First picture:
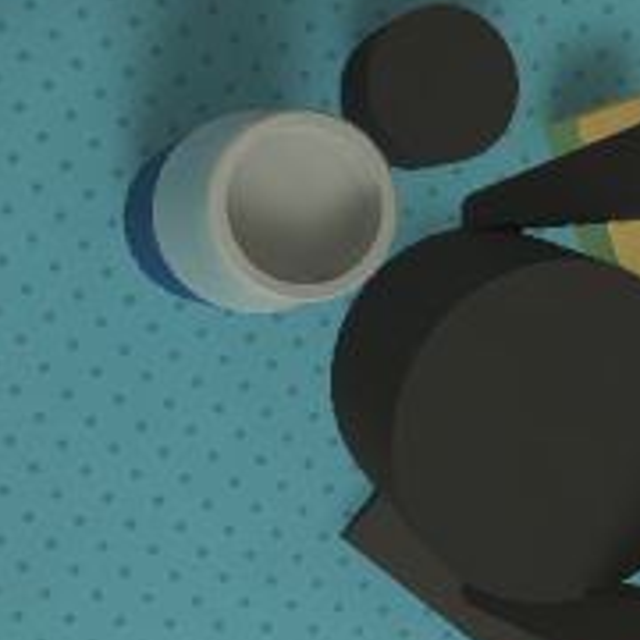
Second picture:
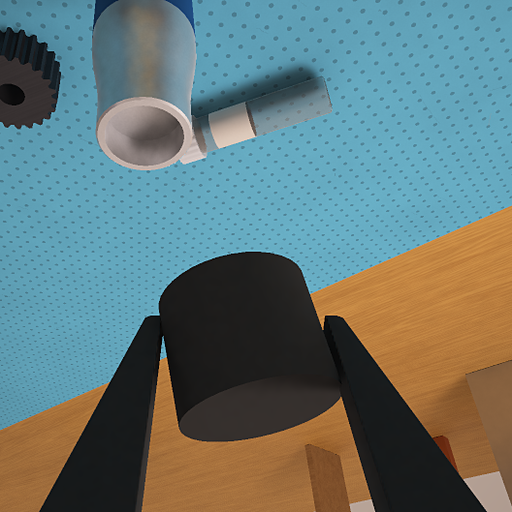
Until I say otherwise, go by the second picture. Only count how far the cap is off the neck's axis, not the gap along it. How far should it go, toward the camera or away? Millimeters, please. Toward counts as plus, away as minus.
-8 mm
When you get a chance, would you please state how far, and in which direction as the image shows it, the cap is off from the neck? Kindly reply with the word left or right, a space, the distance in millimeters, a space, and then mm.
right 23 mm
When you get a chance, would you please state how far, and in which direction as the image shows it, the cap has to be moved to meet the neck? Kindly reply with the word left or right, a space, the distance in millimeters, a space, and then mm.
left 23 mm
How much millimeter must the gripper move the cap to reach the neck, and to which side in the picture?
23 mm to the left
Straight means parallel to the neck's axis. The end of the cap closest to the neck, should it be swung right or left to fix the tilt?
It should be swung right.
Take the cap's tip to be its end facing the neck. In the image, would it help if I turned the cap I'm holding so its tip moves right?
Yes
